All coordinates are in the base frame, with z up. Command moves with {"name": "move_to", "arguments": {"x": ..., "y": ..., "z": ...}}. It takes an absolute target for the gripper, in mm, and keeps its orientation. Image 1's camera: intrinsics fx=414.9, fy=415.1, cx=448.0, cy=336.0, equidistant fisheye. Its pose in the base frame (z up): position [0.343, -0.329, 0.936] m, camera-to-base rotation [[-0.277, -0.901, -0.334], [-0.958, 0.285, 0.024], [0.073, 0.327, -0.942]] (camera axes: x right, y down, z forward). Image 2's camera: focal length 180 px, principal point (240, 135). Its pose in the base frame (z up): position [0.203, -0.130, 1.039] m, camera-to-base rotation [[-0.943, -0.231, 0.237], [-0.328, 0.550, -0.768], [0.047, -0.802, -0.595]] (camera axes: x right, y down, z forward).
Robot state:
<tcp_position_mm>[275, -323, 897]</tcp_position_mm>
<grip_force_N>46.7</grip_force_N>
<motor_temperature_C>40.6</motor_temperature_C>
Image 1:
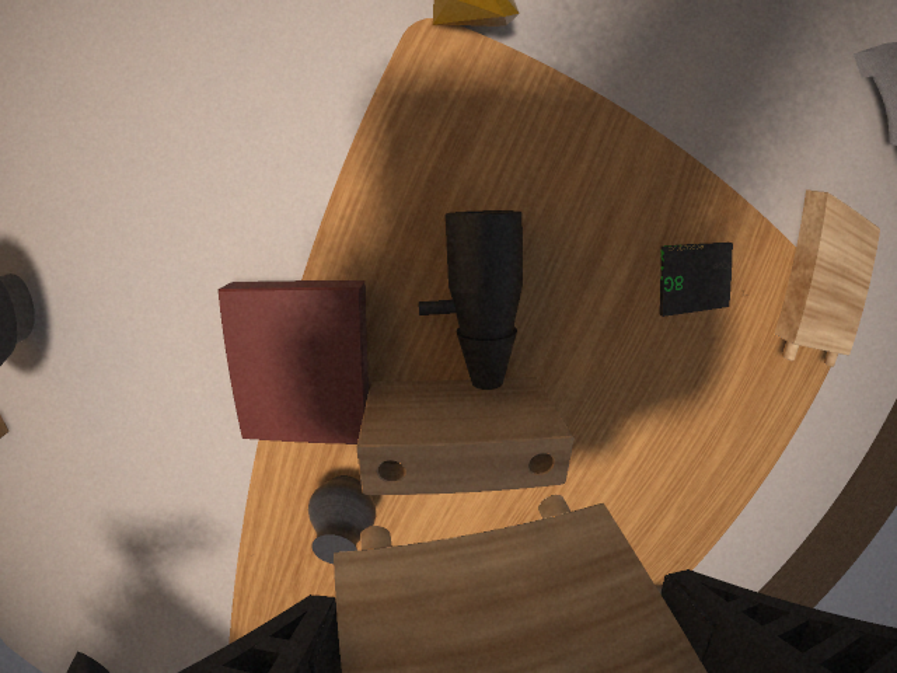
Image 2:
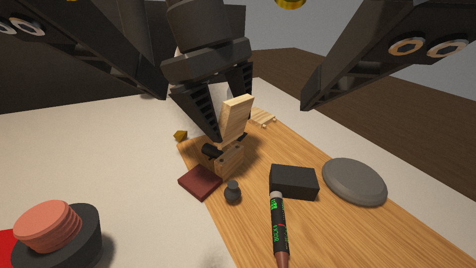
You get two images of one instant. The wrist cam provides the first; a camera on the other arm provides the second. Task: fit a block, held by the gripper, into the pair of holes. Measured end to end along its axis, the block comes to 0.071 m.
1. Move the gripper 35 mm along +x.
{"name": "move_to", "arguments": {"x": 310, "y": -323, "z": 897}}
